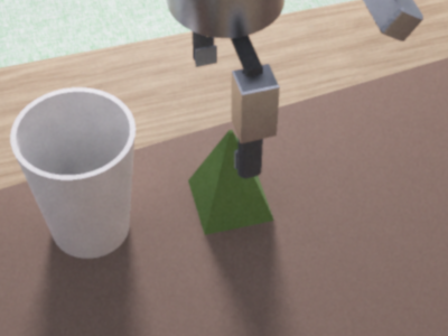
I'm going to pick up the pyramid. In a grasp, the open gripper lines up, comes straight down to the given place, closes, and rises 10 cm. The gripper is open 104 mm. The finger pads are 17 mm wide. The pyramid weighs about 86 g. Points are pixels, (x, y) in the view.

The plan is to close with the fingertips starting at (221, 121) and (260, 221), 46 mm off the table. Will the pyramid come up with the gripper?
Yes.
